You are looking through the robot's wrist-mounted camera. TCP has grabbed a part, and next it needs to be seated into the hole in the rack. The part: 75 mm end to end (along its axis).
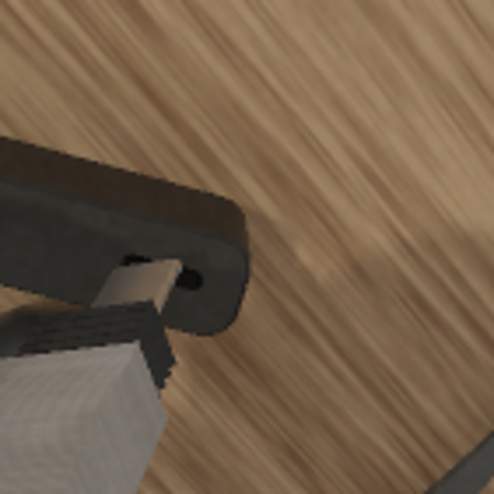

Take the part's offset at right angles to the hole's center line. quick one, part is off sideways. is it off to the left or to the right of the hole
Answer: to the left

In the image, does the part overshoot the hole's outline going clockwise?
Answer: No.

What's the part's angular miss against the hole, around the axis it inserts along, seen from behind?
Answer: 31 degrees counterclockwise

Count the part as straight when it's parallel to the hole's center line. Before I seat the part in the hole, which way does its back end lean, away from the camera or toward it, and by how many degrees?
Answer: Away from the camera, by 13 degrees.

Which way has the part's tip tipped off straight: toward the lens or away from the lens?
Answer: Toward the lens, by 13°.

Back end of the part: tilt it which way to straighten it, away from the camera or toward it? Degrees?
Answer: Toward the camera, 13°

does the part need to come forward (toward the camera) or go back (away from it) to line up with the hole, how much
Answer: back, 2 mm

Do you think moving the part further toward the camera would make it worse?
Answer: Yes

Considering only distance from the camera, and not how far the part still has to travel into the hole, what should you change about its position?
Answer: Move it farther from the camera

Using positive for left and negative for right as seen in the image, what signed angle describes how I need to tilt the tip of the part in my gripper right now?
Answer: 12°

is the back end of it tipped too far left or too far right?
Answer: left
